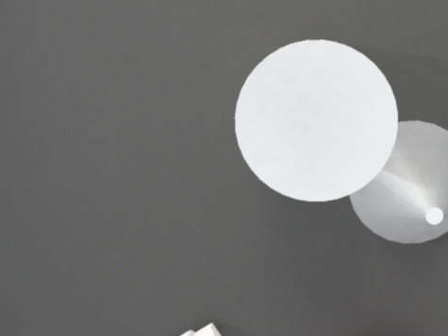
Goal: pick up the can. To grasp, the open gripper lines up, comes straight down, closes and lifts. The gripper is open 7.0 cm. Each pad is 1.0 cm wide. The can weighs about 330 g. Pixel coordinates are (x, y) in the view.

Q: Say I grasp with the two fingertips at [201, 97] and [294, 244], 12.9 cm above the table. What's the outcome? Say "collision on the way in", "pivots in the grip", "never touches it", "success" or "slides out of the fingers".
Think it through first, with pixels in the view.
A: Way in: clear.
Between the pads: nothing. They close 0.7 cm short of it.
Answer: never touches it
